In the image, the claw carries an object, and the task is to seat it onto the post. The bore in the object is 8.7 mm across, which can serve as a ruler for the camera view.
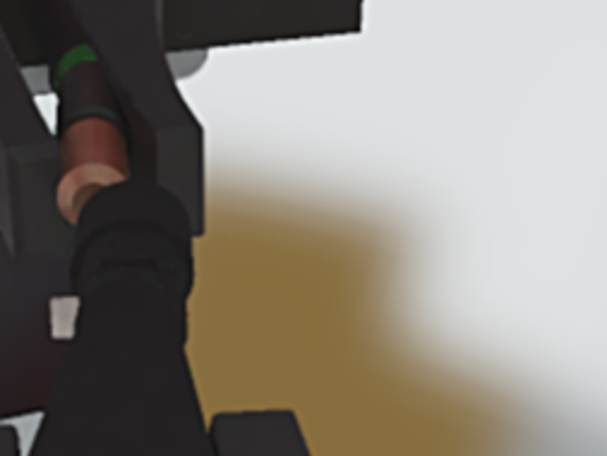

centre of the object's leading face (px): (133, 231)
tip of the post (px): (94, 203)
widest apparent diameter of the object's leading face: 116 px
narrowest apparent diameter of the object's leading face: 103 px
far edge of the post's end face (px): (95, 223)
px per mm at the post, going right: 8.9
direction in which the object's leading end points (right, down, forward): [-0.02, -0.44, 0.90]
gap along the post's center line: 1.9 mm
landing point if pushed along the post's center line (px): (132, 224)

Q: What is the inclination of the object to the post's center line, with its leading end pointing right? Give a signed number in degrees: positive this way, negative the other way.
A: 3

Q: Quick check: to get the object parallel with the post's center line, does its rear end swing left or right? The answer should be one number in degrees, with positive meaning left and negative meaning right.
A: -3

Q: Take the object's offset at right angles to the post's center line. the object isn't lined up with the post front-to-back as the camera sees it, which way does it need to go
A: forward, toward the camera

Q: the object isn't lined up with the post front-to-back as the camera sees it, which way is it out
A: back, away from the camera

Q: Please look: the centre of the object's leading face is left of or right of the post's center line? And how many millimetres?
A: right, 4.3 mm
